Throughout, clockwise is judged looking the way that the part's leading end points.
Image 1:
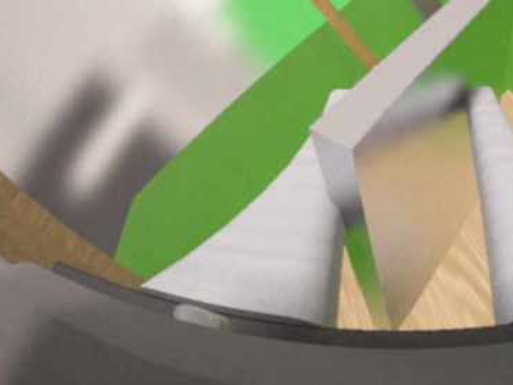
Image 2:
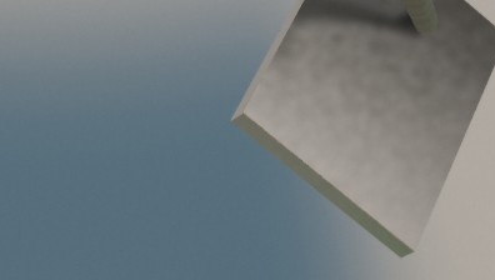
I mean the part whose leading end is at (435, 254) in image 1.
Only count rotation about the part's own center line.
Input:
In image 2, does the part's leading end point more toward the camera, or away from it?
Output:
Toward

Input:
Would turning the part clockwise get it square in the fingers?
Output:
No
